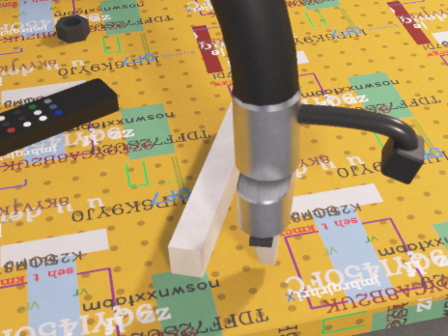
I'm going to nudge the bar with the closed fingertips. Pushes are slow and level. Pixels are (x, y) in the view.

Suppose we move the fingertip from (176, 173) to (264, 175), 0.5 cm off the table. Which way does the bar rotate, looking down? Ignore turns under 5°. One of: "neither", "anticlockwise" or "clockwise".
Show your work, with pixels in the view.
In the view, it goes mostly right.
The center of mass is at (218, 180). Projected to the push's height, it's at (219, 188).
The push's line passes above the center of mass.
Pushing right, above the center of mass, turns it clockwise.
Answer: clockwise
